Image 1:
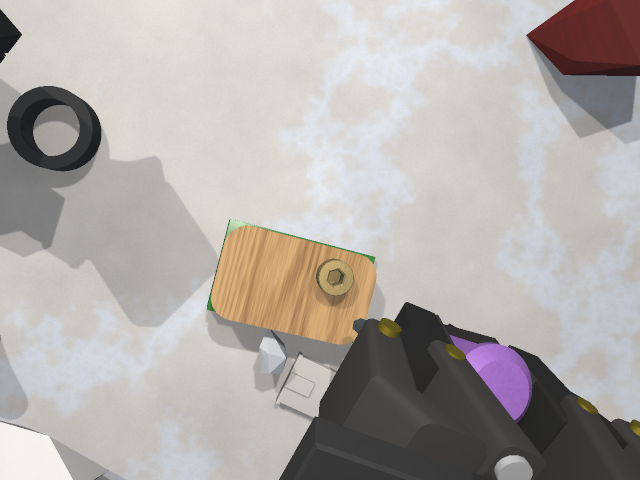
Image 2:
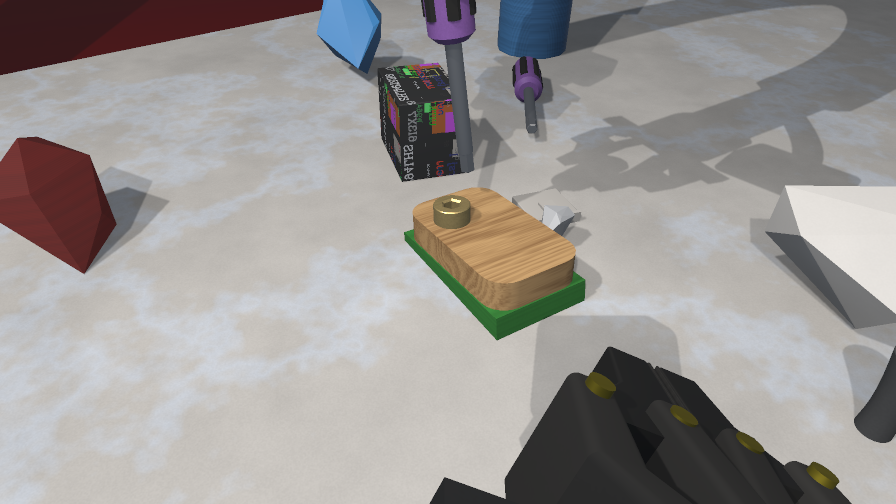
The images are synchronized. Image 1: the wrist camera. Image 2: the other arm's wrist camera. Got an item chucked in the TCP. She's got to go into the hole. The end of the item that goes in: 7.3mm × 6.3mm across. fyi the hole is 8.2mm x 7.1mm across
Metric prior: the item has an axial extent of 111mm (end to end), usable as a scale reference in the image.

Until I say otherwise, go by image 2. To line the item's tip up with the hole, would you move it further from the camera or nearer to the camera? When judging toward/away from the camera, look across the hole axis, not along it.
nearer
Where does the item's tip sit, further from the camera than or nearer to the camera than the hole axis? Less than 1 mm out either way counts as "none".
further
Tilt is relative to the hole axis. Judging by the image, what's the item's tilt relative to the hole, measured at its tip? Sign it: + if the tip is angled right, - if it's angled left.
6°
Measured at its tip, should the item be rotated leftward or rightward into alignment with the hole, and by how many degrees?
Leftward, 6°
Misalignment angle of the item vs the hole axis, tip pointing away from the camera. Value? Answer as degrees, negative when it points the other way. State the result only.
+3
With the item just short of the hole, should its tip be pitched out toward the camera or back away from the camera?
Out toward the camera
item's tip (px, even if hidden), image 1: (359, 325)
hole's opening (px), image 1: (336, 278)
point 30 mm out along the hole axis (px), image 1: (350, 287)
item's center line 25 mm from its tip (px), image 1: (376, 333)
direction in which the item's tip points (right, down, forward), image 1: [-0.19, 0.05, 0.98]
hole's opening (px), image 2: (451, 203)
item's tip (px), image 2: (467, 169)
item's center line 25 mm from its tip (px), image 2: (462, 121)
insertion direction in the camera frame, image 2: [0.02, 0.83, 0.56]
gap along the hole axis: 5.9 mm
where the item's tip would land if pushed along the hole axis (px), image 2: (467, 180)
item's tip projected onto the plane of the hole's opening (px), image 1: (356, 322)
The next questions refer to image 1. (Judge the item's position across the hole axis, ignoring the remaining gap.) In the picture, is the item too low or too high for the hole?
It's too low in the picture.
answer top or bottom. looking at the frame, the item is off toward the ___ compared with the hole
bottom
